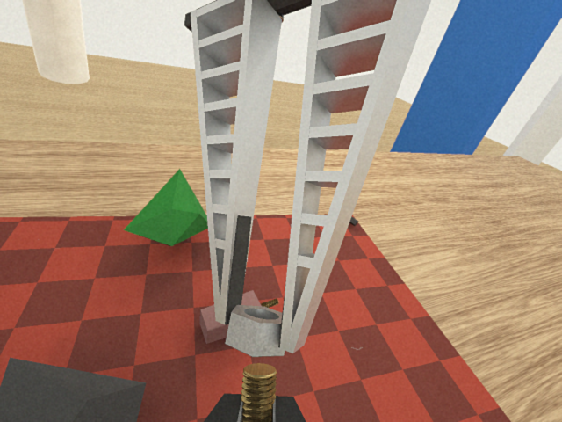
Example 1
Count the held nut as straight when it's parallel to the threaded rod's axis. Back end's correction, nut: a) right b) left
b
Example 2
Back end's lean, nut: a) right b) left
a
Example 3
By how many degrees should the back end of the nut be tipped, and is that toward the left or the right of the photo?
7°, toward the left.
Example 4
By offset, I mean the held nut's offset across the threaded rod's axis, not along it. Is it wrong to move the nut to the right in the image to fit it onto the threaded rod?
No
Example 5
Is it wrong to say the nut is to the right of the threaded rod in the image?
Yes
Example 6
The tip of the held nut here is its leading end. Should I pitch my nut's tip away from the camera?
No.
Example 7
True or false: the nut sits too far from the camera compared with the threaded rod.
False
